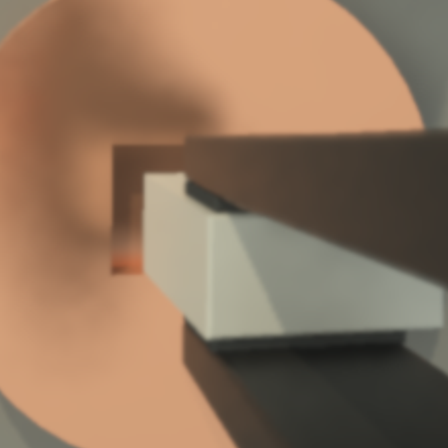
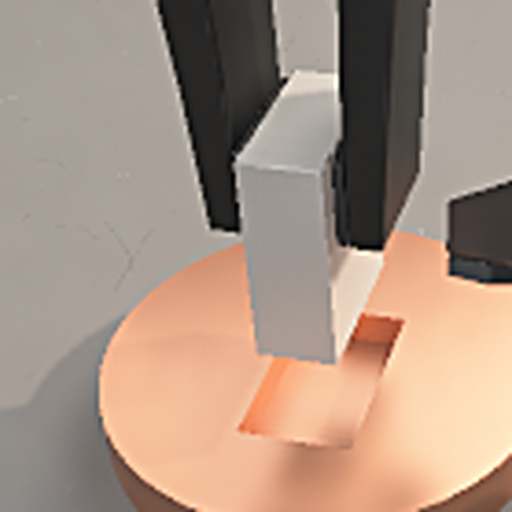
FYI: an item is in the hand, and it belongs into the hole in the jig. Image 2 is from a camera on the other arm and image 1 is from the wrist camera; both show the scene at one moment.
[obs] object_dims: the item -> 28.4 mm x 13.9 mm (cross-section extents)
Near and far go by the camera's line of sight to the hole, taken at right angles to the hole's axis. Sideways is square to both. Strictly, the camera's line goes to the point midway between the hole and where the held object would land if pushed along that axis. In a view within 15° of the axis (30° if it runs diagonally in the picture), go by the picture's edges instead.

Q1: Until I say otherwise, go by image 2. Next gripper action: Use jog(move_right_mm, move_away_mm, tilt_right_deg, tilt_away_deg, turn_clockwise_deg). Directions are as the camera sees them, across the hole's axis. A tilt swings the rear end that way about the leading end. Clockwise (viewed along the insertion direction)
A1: jog(-0.7, -0.7, 0, 0, 0)
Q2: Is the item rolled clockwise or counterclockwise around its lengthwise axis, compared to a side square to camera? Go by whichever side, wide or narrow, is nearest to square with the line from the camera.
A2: Clockwise
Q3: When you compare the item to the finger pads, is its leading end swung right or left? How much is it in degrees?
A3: 0.0°
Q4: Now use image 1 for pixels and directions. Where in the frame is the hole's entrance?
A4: (220, 207)
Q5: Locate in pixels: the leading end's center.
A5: (239, 219)
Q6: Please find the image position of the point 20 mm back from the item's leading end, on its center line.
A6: (280, 244)
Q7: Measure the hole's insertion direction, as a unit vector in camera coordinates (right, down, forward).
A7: [-0.23, -0.01, 0.97]
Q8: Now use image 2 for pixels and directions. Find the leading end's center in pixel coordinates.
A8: (323, 308)
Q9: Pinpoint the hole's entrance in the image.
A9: (324, 373)
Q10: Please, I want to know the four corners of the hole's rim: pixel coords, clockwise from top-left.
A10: (301, 304), (405, 319), (350, 450), (236, 431)
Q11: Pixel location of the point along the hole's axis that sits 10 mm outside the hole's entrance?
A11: (320, 330)
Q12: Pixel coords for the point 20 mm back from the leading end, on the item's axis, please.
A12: (315, 214)
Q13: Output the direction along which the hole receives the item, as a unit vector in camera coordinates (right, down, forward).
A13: [0.01, 0.81, 0.58]
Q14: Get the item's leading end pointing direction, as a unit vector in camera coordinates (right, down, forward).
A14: [0.01, 0.81, 0.58]
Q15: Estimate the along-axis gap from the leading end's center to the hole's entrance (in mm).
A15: 14.3
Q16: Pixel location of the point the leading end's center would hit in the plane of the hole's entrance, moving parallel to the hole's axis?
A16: (328, 370)
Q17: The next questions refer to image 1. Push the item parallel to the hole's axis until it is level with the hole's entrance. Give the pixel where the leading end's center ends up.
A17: (214, 205)
